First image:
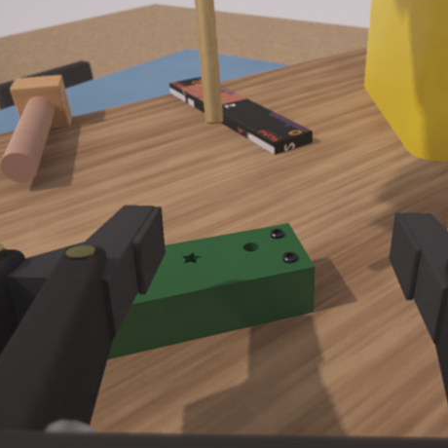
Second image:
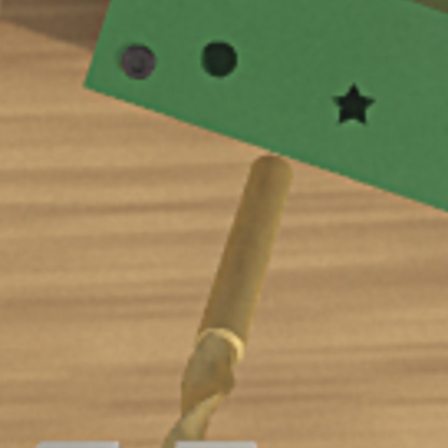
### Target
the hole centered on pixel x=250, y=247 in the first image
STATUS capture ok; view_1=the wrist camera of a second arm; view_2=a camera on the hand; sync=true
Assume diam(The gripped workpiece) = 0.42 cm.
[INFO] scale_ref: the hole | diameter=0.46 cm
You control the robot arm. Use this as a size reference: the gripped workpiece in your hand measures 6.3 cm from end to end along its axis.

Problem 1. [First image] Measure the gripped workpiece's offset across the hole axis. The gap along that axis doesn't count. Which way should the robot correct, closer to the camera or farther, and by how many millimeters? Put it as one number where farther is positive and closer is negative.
+4 mm

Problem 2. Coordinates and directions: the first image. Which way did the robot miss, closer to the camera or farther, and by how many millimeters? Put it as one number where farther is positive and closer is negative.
-4 mm

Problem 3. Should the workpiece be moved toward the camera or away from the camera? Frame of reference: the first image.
away from the camera

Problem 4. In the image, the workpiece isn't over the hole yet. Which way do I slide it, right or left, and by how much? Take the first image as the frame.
Right, 7 mm

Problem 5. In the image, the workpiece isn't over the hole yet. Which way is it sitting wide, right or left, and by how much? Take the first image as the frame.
Left, 7 mm

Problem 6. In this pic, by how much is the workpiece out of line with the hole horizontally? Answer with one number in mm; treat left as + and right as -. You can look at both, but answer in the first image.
+7 mm

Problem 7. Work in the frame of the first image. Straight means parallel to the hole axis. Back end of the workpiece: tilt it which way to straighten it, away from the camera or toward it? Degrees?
Toward the camera, 13.9°

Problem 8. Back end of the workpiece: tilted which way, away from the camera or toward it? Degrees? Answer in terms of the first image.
Away from the camera, 13.9°

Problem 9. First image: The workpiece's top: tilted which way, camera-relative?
Away from the camera.
